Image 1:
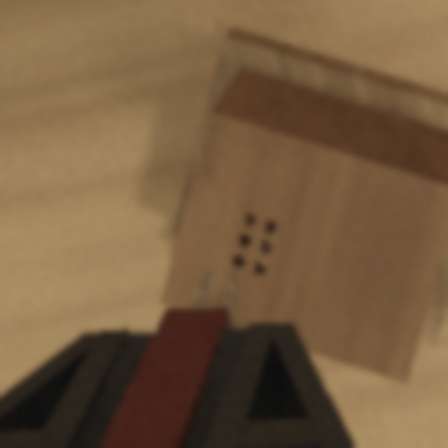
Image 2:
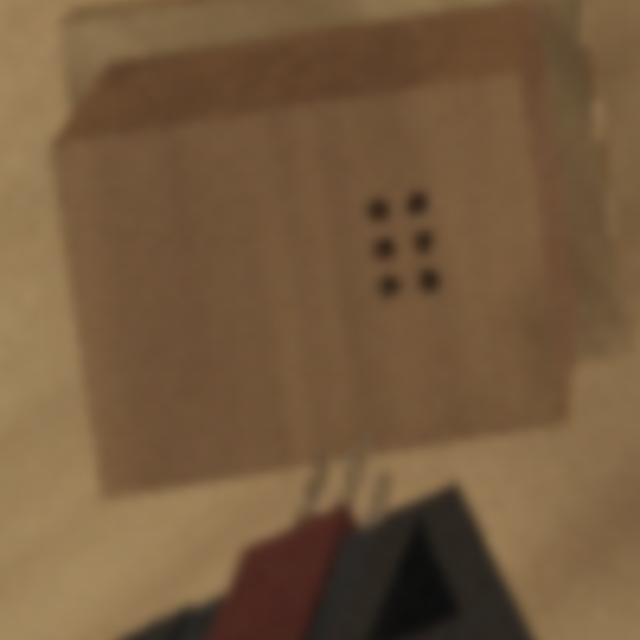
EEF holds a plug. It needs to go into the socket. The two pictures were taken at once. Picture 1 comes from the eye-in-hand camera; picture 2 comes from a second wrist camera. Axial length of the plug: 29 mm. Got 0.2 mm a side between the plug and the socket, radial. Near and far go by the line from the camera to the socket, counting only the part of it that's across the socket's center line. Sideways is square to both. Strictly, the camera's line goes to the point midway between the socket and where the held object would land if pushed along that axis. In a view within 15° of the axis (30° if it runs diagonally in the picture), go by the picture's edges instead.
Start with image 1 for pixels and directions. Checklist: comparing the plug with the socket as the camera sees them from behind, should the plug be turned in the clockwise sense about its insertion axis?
Yes

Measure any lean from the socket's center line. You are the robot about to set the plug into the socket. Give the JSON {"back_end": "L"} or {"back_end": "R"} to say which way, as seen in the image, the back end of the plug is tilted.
{"back_end": "R"}

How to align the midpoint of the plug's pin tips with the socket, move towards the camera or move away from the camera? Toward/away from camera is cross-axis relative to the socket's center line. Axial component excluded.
away

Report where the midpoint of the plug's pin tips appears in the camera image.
[221, 299]

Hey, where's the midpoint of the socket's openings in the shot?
[254, 244]

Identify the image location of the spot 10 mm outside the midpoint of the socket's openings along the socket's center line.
[228, 300]

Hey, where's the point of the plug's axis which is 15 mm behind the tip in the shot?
[177, 408]

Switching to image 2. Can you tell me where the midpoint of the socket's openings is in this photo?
[403, 246]

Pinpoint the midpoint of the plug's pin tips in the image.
[365, 488]

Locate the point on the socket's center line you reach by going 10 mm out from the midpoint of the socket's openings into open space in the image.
[376, 336]

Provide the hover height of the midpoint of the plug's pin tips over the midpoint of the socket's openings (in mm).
16.7 mm

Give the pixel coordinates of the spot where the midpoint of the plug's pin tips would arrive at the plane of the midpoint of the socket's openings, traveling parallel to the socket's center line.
[411, 317]

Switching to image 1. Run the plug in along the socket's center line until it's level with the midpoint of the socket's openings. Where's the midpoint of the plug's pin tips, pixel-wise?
[265, 205]
